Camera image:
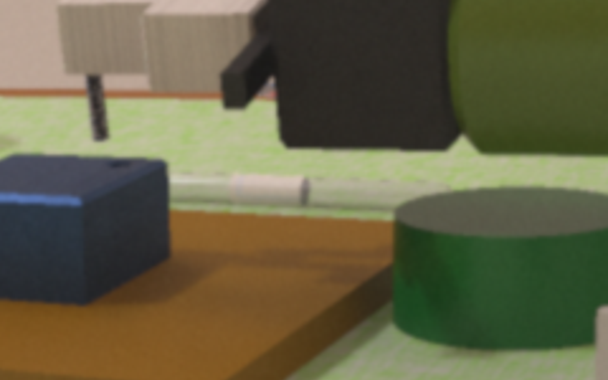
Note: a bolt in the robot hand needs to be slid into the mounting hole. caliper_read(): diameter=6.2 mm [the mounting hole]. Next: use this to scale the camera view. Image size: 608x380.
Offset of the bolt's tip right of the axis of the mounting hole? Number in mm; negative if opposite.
-4.5
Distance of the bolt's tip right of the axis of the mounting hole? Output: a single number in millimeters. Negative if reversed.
-4.5
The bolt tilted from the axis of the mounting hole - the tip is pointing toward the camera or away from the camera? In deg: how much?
Unclear from this view: somewhere between 4 degrees toward and 29 degrees away. A closer look or another angle would help.
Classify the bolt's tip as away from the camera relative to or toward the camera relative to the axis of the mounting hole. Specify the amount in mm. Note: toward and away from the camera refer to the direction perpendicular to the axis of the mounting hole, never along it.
Unclear from this view: somewhere between 10.0 mm toward and 5.0 mm away. A closer look or another angle would help.
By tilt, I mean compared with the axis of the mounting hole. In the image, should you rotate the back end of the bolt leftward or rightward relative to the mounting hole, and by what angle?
Rightward, 5°
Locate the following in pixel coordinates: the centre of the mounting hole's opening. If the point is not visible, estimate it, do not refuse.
(118, 163)
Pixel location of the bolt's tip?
(100, 138)
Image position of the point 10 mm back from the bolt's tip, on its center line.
(96, 103)
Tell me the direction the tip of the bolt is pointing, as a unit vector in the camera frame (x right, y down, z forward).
[0.17, 0.87, 0.46]
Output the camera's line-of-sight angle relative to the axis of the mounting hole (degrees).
79
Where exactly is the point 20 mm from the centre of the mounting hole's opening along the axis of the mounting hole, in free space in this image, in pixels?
(116, 89)
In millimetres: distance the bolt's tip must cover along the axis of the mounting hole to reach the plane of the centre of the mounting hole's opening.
6.7 mm
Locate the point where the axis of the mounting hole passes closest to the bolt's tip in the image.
(118, 139)
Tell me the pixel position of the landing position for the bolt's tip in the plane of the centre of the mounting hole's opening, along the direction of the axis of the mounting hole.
(101, 163)
